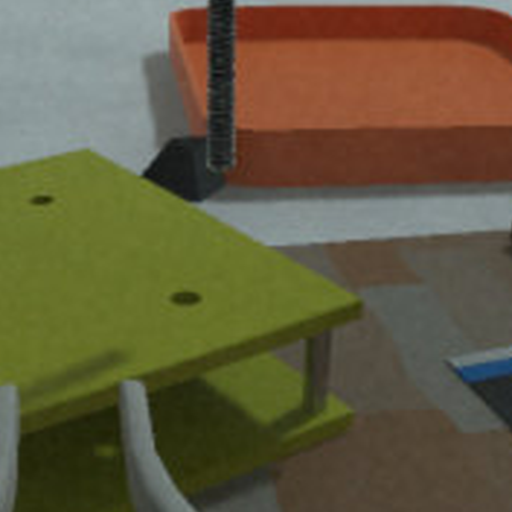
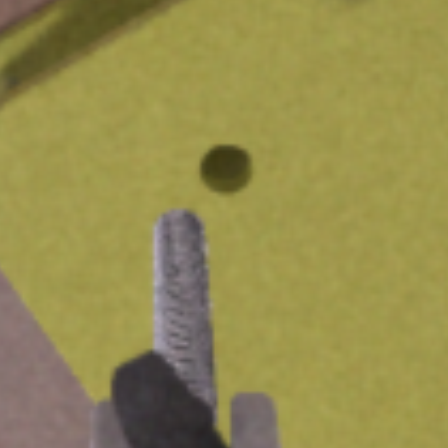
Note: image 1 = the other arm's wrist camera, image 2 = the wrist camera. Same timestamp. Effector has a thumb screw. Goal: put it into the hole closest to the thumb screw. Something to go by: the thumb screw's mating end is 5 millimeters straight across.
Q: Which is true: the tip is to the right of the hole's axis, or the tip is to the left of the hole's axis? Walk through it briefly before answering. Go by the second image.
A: Tip at [179, 231], hole at [226, 169]
Gap along the axis ≈ 26.3 mm
Pushed straight in, it lands at [171, 131]
Its miss has a component of 50.5 px left
Scale that way ≈ 9.47 px/mm
Offset = 50.5 / 9.47 = 5.3 mm
Answer: Left
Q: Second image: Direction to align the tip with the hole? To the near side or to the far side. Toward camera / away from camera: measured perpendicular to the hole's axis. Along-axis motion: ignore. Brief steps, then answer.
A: The second image: tip at [179, 231], hole at [226, 169]
The first image: tip at [220, 167], hole at [185, 298]
Let g be the gap along the axis, d the offset away from the second image's camera, and s the offset to the right in the second image
s ≈ -5.3 mm
In the second image it looks 5.0 mm out along the axis: 0.37 g + 0.93 d + 0.03 s = 5.0
In the first image it looks 21.7 mm out along the axis: 0.89 g + 0.44 d - 0.07 s = 21.7
Solving: g = 26.4 mm, d = -5.0 mm
Answer: Far side
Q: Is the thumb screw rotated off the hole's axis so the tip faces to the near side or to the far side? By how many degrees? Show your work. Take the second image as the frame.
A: If it were straight, the thumb screw would be seen about 24° from end-on
It's seen about 25° from end-on
Its rear end leans 25 - 24 = 1° to the far side, so its tip points to the near side
Answer: Near side, 1 degree
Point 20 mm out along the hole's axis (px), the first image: [184, 194]
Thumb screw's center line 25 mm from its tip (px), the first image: [221, 18]
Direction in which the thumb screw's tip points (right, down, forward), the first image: [0.03, 0.91, 0.42]
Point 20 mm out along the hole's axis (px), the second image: [237, 246]
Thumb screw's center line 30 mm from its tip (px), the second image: [185, 392]
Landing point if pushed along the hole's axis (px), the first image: [219, 308]
